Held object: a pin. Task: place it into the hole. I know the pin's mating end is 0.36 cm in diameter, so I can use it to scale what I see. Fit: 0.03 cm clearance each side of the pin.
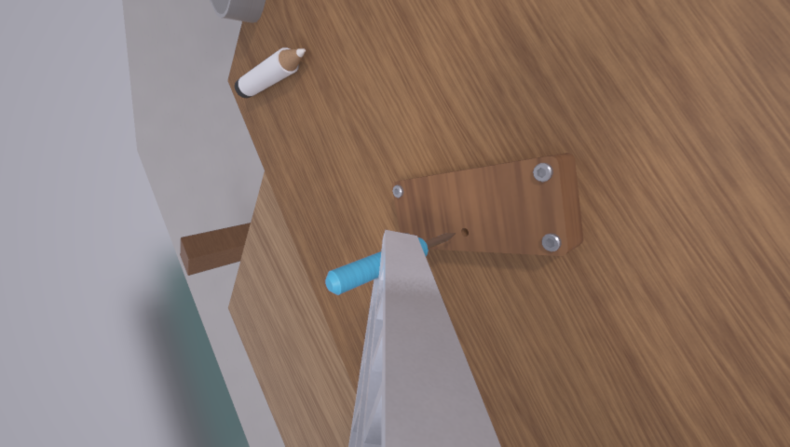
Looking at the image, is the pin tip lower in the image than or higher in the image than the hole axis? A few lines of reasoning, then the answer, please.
Leading end at x=455, y=233, hole at x=464, y=232
Gap along the axis ≈ 7.5 mm
Pushed straight in, it lands at x=465, y=229
Its miss has a component of 2.4 px up in the image
Scale that way ≈ 2.15 px/mm
Offset = 2.4 / 2.15 = 1.1 mm
Final answer: Higher
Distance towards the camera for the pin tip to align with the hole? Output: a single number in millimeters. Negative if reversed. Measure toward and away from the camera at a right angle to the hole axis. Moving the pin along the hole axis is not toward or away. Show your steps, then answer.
Leading end at x=455, y=233, hole at x=464, y=232
Gap along the axis ≈ 7.5 mm
Pushed straight in, it lands at x=465, y=229
Its miss has a component of 1.4 px closer to the camera
Scale that way ≈ 1.68 px/mm
Offset = 1.4 / 1.68 = 0.8 mm
Final answer: -0.8
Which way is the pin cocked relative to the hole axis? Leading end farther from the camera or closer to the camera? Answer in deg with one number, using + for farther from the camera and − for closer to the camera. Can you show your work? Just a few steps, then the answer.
If it were straight, the pin would be seen about 41° from end-on
It's seen about 44° from end-on
Its tail end leans 44 - 41 = 3° farther from the camera, so its leading end points closer to the camera
Final answer: -3
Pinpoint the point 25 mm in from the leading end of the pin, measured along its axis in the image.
x=415, y=249
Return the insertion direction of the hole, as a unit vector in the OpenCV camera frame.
[0.73, -0.21, 0.65]
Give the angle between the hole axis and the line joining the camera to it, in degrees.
39
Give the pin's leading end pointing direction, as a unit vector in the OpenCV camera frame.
[0.75, -0.25, 0.61]
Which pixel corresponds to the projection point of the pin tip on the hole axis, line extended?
x=454, y=236
